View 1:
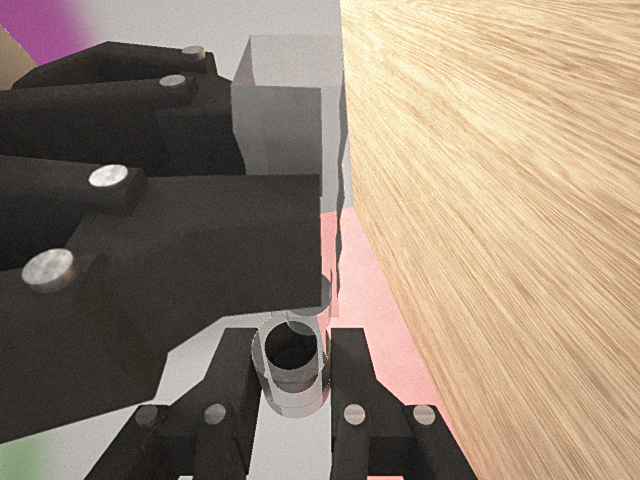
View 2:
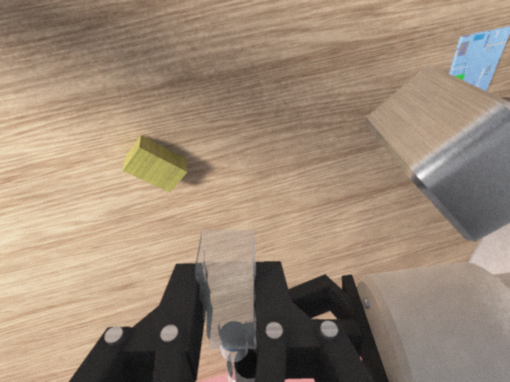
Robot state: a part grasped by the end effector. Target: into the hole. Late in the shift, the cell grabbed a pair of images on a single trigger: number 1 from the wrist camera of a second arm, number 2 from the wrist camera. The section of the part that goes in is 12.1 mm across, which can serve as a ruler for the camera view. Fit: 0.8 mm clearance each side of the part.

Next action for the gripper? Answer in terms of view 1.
Move the part 5.4 mm left and 5.9 mm closer to the camera. Then push it straight in.

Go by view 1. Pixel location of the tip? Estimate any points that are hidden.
(308, 315)

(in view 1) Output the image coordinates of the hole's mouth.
(291, 344)

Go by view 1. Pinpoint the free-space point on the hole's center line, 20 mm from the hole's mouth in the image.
(284, 299)

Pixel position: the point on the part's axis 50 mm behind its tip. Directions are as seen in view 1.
(298, 155)

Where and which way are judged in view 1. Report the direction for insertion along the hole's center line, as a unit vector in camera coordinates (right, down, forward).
[0.01, 0.69, 0.72]

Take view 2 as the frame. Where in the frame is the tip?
(234, 348)

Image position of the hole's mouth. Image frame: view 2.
(249, 361)

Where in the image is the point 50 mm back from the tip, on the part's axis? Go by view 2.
(228, 276)

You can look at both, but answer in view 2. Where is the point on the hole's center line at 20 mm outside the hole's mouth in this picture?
(248, 338)

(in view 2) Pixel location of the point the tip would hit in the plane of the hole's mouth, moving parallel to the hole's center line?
(234, 351)

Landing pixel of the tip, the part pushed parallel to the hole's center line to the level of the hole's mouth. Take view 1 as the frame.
(309, 321)

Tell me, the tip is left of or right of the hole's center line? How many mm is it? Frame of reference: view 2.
Left, 6.1 mm

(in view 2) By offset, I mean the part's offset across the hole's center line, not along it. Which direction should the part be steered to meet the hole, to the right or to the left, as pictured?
It should be steered to the right.
